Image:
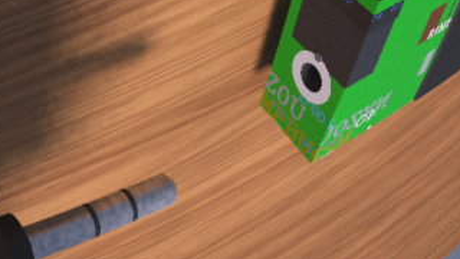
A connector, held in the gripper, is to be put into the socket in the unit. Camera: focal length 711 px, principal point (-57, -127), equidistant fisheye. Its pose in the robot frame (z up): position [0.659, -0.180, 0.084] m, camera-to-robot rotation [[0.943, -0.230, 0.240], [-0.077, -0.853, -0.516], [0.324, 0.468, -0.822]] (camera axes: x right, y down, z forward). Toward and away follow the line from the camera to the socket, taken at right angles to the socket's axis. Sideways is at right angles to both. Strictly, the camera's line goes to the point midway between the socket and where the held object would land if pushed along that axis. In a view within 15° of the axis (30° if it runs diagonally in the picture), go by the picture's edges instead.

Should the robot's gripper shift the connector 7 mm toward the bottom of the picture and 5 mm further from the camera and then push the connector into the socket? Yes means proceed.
No. That move goes the wrong way. Swing the connector's rear end 4° further from the camera, pivoting on its leading end. Move the connector 7 mm toward the top of the picture and 5 mm further from the camera. Then guide it straight in.

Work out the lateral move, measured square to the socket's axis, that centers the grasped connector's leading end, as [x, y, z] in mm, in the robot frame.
[0.0, -1.3, -8.9]

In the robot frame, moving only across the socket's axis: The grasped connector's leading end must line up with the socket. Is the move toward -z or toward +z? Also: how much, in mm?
9 mm -z

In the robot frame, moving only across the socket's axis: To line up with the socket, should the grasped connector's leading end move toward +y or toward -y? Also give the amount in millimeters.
1 mm -y

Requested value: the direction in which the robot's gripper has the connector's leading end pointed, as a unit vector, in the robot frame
[1.00, -0.07, -0.03]

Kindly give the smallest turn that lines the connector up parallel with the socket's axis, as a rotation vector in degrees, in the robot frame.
[0, -2, 4]

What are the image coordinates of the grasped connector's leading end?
(170, 186)

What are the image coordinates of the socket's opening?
(311, 77)

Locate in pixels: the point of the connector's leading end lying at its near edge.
(175, 184)

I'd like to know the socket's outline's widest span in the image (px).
32

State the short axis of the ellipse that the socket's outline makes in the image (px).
19

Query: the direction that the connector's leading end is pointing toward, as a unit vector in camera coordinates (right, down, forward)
[0.94, -0.18, 0.30]

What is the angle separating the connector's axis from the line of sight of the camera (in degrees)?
62

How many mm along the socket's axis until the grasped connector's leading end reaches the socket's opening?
43 mm

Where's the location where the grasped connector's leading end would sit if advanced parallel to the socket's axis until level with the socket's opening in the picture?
(338, 100)

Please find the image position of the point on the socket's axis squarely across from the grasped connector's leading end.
(145, 156)

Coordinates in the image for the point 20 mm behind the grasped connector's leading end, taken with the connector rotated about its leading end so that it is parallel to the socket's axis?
(71, 229)
